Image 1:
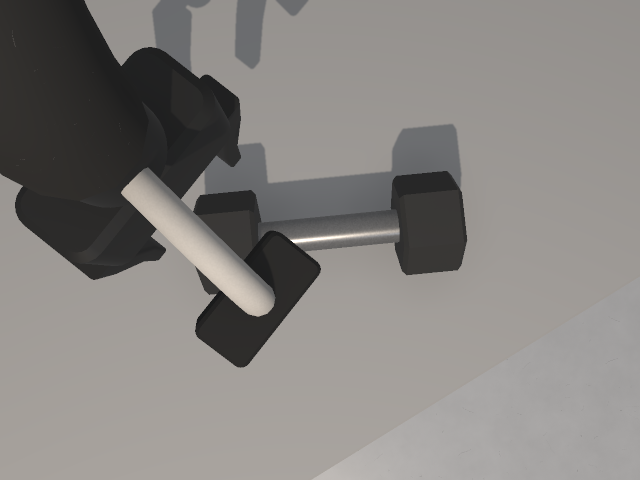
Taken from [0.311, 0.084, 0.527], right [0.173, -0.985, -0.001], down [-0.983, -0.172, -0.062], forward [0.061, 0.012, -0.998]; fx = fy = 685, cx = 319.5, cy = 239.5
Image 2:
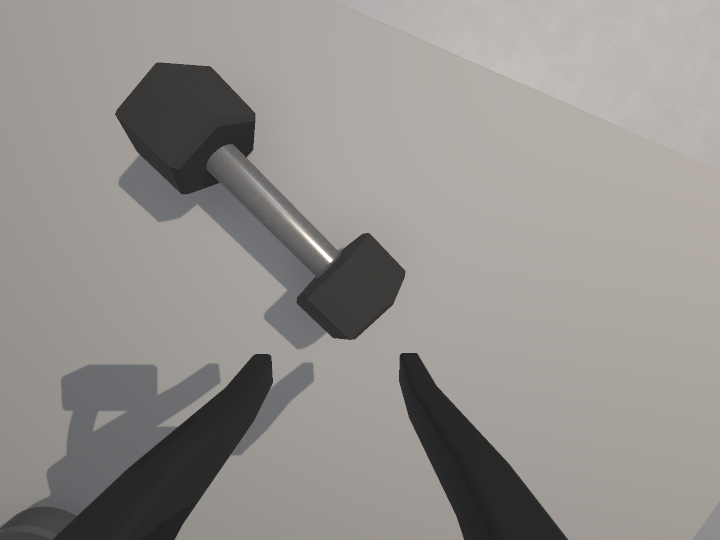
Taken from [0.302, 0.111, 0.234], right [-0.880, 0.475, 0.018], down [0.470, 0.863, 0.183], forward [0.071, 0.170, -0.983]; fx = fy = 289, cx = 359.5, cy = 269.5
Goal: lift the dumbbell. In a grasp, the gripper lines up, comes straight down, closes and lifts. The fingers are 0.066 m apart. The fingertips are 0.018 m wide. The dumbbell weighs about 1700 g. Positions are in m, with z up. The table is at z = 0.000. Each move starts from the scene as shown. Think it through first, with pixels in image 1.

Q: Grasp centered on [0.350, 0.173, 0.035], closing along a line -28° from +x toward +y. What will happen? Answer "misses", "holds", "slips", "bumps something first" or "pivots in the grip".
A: Open fingertips: [179, 243] and [236, 172]
Their height above the table: 0.035 m
Way in: clear.
The fingers overlap it by 0.028 m from their tips.
They meet a corner or a slope.
That's too steep for friction to hold.
Answer: slips

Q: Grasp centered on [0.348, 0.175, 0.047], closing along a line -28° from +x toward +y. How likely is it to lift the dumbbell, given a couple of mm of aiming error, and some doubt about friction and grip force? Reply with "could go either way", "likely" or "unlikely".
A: Open fingertips: [172, 245] and [231, 172]
Their height above the table: 0.047 m
Way in: clear.
The fingers overlap it by 0.016 m from their tips.
They meet a corner or a slope.
That's too steep for friction to hold.
Answer: unlikely
